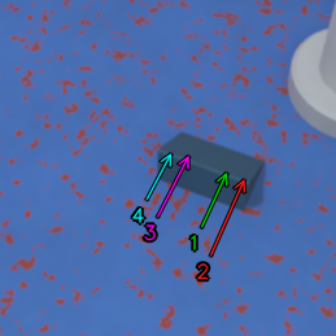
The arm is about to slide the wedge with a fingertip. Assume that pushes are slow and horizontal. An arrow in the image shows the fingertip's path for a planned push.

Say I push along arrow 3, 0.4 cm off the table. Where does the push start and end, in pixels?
From (157, 216) to (188, 157)

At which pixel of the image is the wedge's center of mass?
(209, 168)

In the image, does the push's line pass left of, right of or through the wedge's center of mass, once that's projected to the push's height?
Left of it

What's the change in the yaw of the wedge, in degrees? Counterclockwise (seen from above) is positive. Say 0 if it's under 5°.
-48
